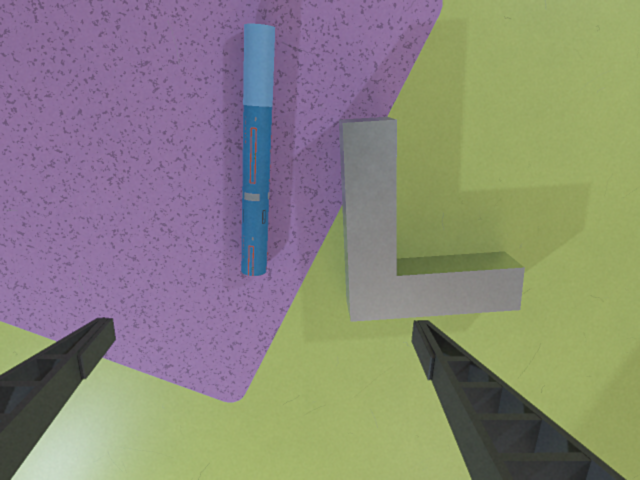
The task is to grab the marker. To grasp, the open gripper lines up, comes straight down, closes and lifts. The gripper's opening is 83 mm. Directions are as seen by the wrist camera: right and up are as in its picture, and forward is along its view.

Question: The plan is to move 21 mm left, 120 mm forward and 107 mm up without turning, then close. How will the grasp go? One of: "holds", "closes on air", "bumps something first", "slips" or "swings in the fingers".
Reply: holds
